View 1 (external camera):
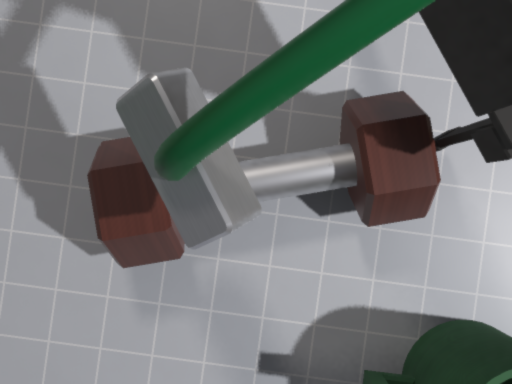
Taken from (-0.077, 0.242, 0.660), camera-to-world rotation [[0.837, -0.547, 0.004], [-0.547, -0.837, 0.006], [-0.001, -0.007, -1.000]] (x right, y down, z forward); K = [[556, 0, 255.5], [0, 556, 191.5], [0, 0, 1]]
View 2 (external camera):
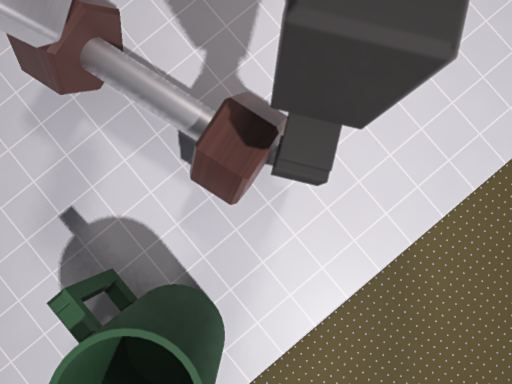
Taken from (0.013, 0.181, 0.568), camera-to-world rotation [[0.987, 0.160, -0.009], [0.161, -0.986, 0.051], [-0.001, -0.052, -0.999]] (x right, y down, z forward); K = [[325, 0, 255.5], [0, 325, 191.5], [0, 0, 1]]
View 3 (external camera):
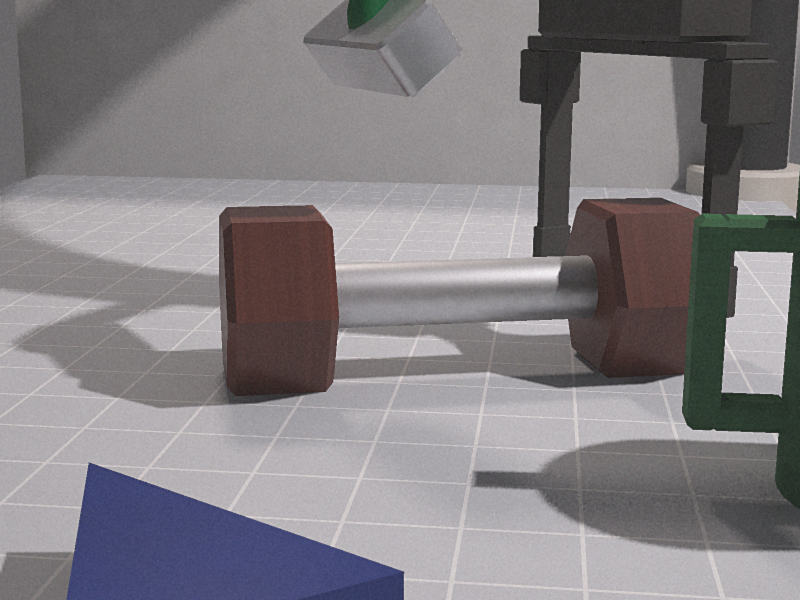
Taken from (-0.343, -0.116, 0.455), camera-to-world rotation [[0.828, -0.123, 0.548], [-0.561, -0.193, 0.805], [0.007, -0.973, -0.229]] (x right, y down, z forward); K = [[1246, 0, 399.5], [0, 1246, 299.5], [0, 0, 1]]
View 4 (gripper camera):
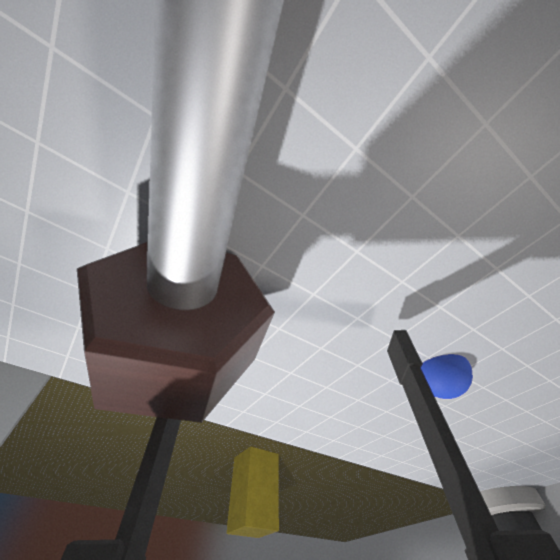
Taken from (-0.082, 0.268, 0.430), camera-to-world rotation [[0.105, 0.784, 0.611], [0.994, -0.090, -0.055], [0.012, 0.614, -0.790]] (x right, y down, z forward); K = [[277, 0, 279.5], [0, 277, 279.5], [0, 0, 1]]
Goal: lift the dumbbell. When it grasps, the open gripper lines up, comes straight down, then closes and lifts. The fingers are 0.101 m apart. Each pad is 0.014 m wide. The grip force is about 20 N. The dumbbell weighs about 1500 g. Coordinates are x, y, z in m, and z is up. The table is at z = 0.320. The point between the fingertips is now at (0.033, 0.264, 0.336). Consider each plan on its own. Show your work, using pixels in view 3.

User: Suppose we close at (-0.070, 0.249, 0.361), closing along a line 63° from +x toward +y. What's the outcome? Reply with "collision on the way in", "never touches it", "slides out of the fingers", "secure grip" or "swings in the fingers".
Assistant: Open fingertips: (434, 241) and (481, 296)
Their height above the table: 0.041 m
Way in: clear.
The fingers overlap it by 0.002 m from their tips.
They meet a corner or a slope.
That's too steep for friction to hold.
Answer: slides out of the fingers

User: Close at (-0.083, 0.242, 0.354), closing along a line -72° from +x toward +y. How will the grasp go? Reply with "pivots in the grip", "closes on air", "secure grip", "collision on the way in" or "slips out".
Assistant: Open fingertips: (331, 271) and (556, 310)
Their height above the table: 0.034 m
Way in: a finger hits the dumbbell at (311, 227).
Answer: collision on the way in
